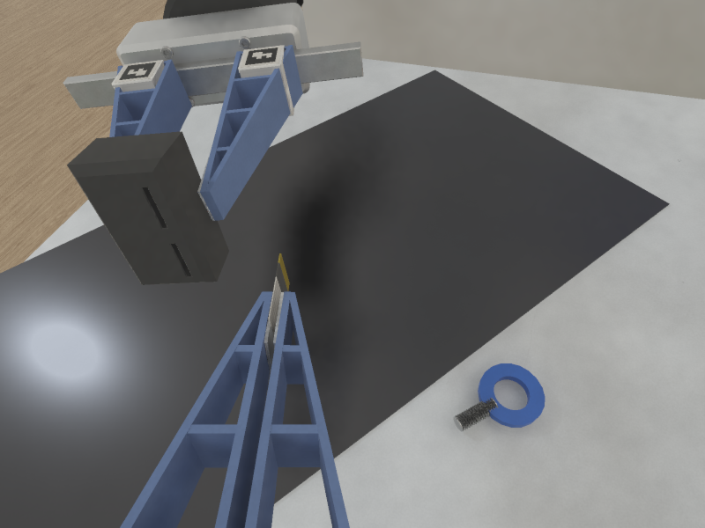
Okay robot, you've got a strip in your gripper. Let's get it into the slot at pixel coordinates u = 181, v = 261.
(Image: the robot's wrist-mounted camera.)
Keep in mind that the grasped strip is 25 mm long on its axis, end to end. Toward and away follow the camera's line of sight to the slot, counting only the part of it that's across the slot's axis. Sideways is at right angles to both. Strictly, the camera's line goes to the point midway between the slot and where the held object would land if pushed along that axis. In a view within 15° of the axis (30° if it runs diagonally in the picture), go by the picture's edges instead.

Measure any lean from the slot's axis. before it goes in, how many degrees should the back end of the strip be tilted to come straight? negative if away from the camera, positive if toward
-2°
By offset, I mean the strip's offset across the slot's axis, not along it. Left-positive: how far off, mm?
-29 mm
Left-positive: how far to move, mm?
29 mm
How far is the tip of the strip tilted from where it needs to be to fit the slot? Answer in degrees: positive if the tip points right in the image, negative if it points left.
-3°
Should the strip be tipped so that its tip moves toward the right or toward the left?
Its tip should move toward the right.
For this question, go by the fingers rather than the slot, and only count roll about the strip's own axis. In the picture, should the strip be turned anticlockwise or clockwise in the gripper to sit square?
clockwise
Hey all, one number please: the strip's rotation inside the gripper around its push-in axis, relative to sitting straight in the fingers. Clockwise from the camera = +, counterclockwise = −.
-7°
